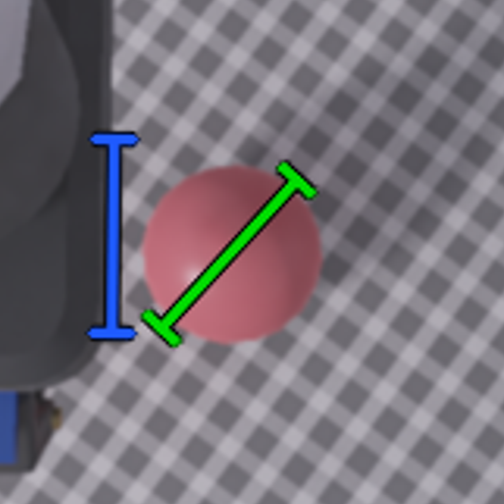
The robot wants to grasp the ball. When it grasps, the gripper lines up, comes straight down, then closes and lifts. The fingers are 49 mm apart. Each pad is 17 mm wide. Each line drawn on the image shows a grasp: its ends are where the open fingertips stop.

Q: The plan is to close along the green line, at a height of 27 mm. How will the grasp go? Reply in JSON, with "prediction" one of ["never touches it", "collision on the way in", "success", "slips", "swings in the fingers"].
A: {"prediction": "success"}
